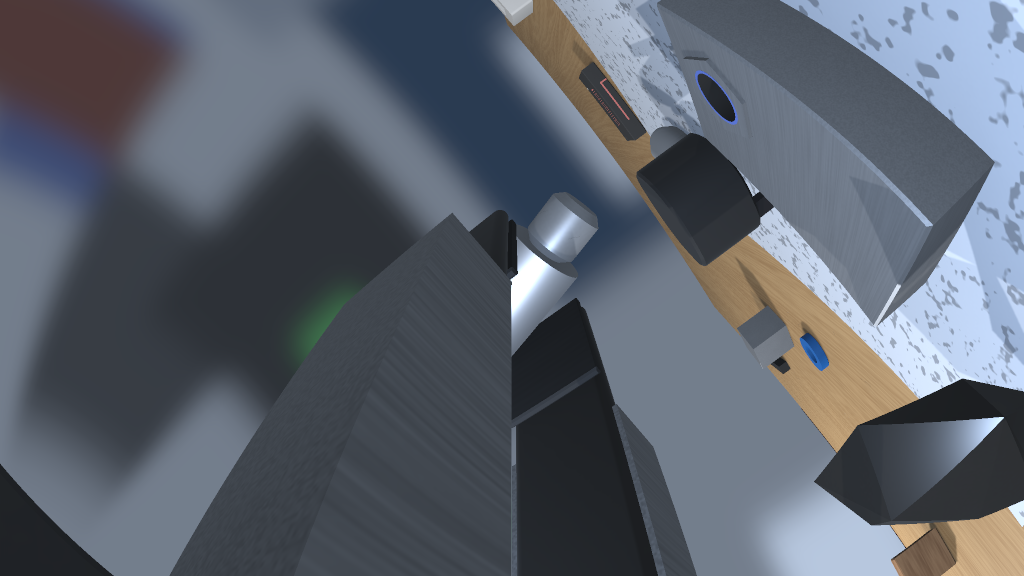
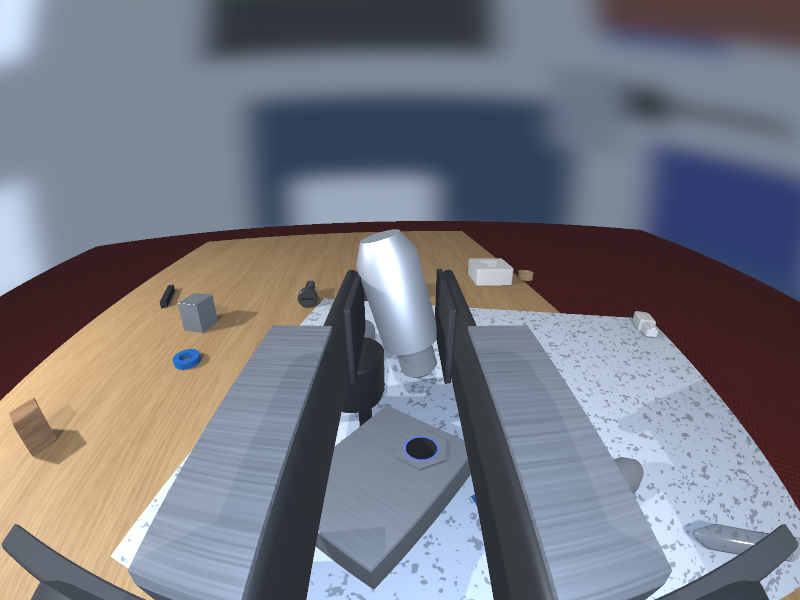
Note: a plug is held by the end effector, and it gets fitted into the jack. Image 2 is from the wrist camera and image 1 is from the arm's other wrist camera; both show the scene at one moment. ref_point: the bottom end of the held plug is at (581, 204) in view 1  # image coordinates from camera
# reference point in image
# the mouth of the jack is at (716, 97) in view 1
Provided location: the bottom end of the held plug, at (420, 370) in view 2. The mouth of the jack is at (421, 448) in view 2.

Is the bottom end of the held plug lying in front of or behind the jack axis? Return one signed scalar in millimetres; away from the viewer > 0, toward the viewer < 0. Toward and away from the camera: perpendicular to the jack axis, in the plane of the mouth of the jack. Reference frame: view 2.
0.5
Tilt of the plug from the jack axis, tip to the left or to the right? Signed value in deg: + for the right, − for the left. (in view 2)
16
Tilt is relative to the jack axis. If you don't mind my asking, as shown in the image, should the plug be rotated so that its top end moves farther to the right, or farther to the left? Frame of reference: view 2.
Its top end should move 16° farther to the right.
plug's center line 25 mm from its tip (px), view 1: (518, 284)
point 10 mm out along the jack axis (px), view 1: (684, 120)
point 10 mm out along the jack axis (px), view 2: (422, 432)
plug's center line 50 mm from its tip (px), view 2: (381, 242)
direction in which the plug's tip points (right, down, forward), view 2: [0.27, 0.89, 0.37]
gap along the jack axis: 41.5 mm
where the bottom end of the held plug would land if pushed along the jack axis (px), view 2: (417, 447)
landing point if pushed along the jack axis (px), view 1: (718, 103)
